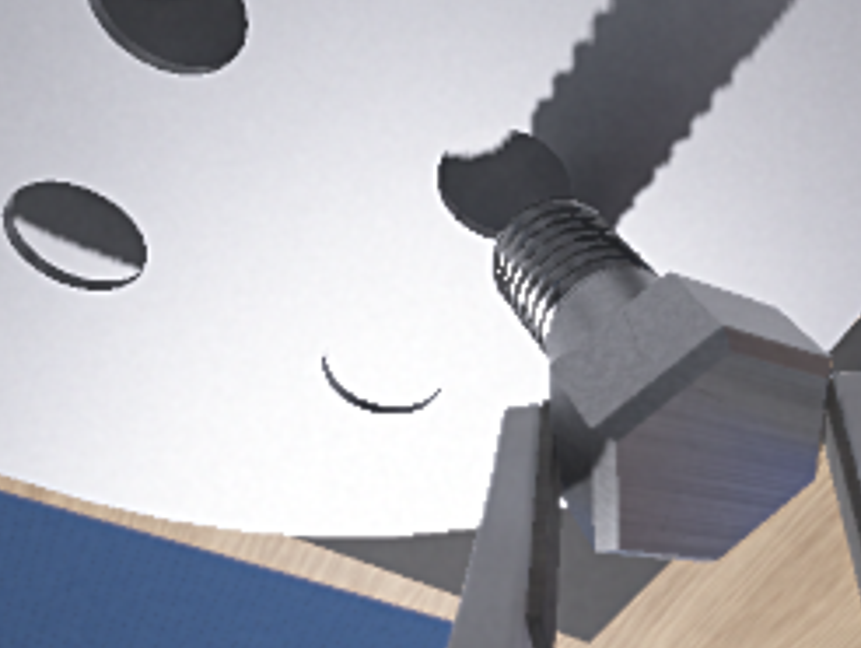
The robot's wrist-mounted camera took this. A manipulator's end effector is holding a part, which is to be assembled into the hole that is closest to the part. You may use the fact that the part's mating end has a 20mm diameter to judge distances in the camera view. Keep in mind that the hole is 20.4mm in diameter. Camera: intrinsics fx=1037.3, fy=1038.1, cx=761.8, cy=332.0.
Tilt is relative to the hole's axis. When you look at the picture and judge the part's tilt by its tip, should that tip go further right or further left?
The tip should go further right.

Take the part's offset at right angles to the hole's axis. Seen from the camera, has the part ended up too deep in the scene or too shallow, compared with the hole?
Too deep

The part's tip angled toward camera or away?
away

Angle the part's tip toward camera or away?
toward

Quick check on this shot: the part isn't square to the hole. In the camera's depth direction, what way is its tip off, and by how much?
Away from the camera, 13°

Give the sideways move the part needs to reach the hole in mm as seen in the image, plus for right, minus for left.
-9.0 mm

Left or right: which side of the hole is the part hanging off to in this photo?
right
